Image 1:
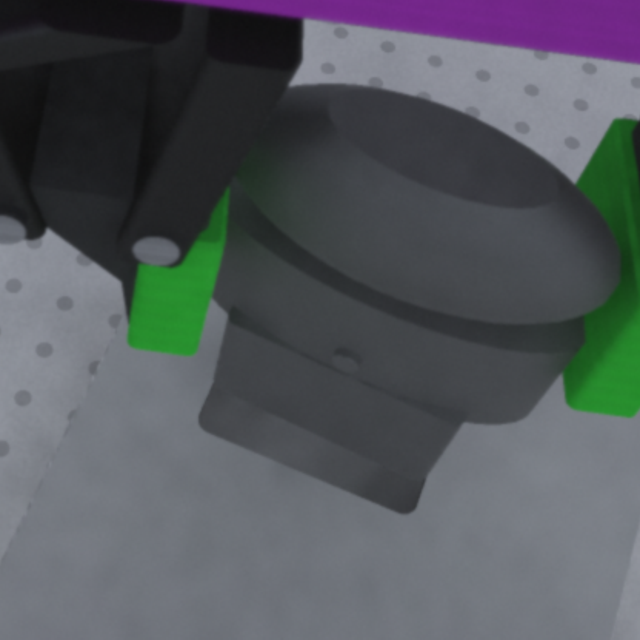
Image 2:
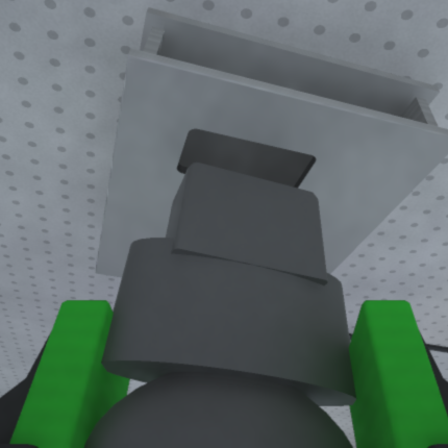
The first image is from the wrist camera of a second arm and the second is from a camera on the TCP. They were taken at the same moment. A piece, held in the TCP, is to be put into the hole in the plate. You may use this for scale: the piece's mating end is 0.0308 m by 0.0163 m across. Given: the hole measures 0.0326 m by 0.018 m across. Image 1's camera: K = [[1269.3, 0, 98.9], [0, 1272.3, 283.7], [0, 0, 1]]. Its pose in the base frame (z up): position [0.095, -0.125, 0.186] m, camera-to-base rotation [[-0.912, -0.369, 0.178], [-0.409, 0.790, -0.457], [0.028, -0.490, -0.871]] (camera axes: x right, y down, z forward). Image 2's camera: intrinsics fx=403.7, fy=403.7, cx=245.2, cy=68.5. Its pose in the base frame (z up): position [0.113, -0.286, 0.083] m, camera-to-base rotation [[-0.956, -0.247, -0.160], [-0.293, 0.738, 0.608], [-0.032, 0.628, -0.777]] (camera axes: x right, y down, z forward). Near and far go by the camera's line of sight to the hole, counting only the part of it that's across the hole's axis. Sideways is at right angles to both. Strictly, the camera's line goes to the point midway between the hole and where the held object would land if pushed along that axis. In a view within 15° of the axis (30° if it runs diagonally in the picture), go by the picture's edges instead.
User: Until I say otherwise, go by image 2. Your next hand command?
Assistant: Roll the piece 3.2° anticlockwise, as seen from its rear end. Then guide it straight in.
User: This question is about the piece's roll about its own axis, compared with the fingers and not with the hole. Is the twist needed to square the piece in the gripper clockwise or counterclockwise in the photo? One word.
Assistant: counterclockwise
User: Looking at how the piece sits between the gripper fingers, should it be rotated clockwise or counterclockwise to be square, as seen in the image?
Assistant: Counterclockwise
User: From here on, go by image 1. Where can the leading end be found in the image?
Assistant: [336, 387]
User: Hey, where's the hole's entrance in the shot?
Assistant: [322, 418]
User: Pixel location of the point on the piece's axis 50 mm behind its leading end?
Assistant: [426, 182]
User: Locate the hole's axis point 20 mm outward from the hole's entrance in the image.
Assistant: [350, 356]
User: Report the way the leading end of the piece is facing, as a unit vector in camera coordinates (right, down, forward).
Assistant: [-0.02, 0.49, 0.87]
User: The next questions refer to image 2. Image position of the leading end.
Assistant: [244, 195]
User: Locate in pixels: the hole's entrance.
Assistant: [245, 164]
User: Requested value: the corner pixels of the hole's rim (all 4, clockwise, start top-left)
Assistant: [189, 127], [318, 156], [292, 196], [175, 172]
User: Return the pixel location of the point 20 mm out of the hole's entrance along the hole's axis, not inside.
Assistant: [242, 240]
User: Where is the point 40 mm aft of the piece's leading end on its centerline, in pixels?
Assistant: [234, 417]
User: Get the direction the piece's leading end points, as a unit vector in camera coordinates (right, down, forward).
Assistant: [0.04, -0.63, 0.78]
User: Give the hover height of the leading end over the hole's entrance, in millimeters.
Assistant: 9 mm
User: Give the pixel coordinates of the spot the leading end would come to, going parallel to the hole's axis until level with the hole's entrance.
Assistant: [245, 163]
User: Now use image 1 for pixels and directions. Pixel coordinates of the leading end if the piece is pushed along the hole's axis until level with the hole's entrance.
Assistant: [323, 415]
